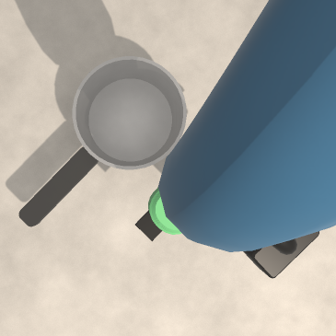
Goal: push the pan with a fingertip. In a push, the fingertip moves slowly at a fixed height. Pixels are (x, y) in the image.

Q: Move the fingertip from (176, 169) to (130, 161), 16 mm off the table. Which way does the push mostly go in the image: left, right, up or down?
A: left

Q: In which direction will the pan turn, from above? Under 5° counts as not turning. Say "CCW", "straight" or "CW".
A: CW
